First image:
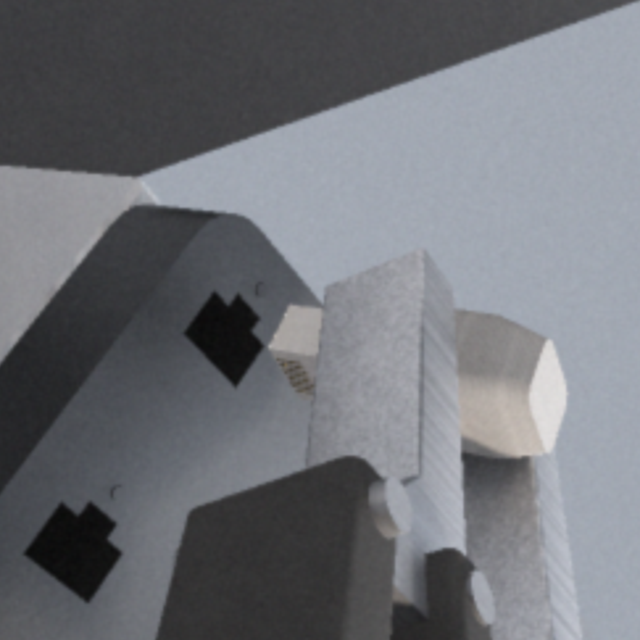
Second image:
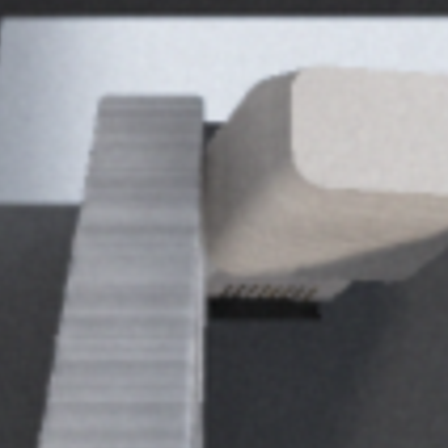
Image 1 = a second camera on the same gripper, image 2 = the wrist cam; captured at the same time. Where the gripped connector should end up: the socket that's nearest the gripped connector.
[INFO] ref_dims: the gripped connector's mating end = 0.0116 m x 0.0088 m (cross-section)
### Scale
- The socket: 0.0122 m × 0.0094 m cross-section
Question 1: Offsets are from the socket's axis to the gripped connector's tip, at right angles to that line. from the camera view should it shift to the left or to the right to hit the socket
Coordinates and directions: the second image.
to the left
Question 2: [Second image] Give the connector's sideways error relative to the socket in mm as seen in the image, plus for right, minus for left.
+0.9 mm
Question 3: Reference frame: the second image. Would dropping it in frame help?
Yes
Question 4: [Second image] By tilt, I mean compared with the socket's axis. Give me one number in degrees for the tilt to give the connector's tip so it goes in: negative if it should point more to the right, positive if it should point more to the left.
-14.8°
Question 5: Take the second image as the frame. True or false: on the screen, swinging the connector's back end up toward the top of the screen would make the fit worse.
True
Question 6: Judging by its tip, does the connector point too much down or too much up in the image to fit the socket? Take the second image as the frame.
down
